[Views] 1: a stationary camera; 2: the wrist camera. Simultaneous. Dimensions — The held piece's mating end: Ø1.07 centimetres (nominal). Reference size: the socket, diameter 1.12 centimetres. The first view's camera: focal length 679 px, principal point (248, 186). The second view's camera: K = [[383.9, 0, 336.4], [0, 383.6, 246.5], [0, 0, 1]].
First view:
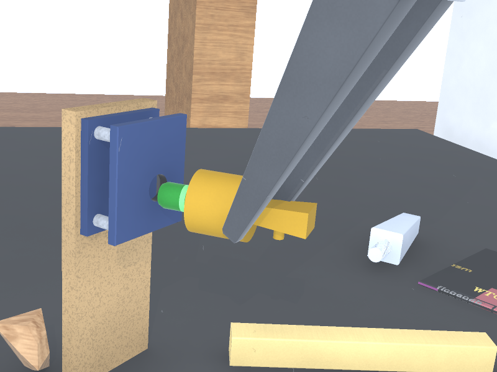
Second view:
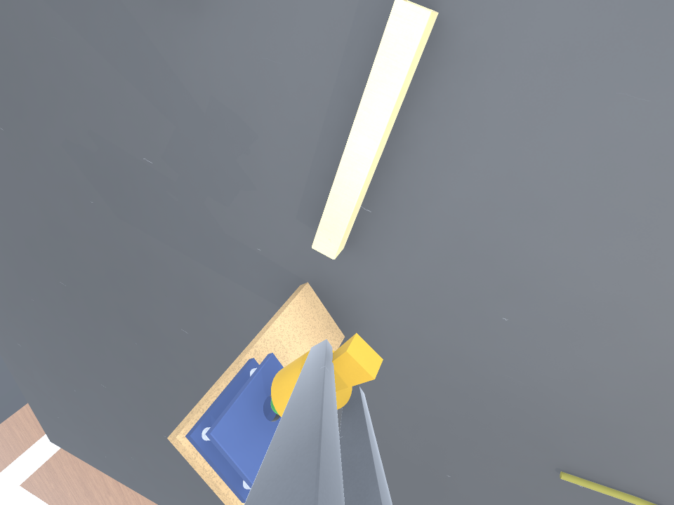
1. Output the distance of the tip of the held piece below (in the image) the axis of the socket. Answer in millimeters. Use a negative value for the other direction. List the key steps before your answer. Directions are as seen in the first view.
Tip at (162, 194), socket at (158, 187)
Gap along the axis ≈ 2.4 mm
Pushed straight in, it lands at (157, 193)
Its miss has a component of 5.1 px toward the bottom of the picture
Scale that way ≈ 2.51 px/mm
Offset = 5.1 / 2.51 = 2.0 mm
Answer: 2.0

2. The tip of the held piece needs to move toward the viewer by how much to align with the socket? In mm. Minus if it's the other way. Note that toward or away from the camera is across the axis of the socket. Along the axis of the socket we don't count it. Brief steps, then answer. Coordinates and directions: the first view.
The first view: tip at (162, 194), socket at (158, 187)
The second view: tip at (279, 404), socket at (272, 408)
Let g be the gap along the axis, d the offset away from the first view's camera, and s the offset downward in the first view
s ≈ 2.0 mm
In the first view it looks 2.2 mm out along the axis: 0.79 g + 0.61 d = 2.2
In the second view it looks -1.2 mm across the axis (down is positive): -0.94 d - 0.34 s = -1.2
Solving: g = 2.4 mm, d = 0.6 mm
Answer: 0.6

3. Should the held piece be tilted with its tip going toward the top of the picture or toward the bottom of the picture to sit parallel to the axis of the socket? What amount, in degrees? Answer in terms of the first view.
Up, 5 degrees

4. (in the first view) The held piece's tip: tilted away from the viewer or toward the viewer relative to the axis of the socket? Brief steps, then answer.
If it were straight, the held piece would be seen about 53° from end-on
It's seen about 67° from end-on
Its back end leans 67 - 53 = 14° away from the viewer, so its tip points toward the viewer
Answer: Toward
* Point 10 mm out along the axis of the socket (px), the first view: (177, 193)
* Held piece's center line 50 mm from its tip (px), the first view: (283, 215)
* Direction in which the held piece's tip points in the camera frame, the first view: [-0.95, -0.16, 0.28]
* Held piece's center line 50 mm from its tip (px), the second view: (346, 366)
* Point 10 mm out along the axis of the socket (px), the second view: (288, 405)
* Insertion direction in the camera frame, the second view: [-0.75, 0.34, 0.57]
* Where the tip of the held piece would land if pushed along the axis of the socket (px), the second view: (275, 404)

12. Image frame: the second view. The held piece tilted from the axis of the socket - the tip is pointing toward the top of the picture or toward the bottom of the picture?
Down

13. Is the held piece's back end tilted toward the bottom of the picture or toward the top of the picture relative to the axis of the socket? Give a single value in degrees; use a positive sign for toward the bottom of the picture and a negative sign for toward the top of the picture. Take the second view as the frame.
-11
